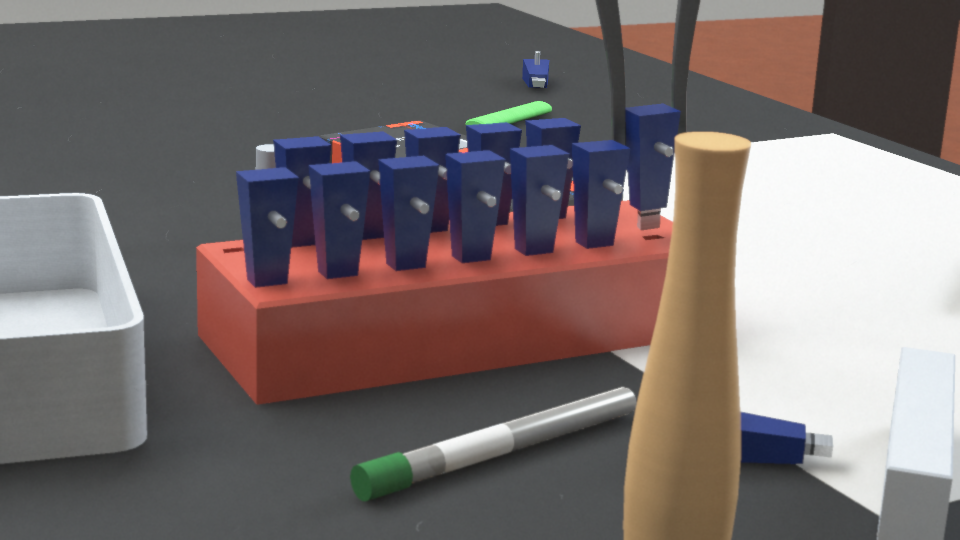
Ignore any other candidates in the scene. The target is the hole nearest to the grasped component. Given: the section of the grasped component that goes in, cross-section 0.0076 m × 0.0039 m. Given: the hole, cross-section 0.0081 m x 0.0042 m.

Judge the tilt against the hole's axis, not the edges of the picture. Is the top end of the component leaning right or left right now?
Left

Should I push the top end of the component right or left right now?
Right

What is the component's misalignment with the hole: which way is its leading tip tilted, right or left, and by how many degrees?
Right, 2 degrees

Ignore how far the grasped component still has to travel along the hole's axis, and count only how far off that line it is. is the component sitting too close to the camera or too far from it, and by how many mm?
too far from the camera, 3.1 mm

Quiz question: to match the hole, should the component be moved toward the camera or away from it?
Toward it

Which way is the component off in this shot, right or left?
It's off to the left.

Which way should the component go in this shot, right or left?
It should go right.

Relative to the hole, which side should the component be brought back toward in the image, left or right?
Right
